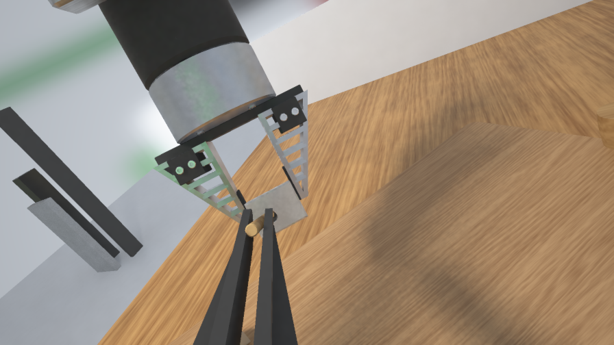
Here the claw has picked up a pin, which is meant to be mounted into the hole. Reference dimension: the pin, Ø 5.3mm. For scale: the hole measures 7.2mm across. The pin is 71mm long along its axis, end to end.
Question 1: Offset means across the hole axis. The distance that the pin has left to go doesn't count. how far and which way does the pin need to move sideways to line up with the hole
1.0 mm right
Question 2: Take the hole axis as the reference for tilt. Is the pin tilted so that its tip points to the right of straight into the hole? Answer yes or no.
yes
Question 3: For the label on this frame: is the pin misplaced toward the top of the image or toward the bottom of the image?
Top
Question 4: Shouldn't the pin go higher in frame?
No
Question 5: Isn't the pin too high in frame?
Yes
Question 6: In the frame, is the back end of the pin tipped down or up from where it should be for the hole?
up
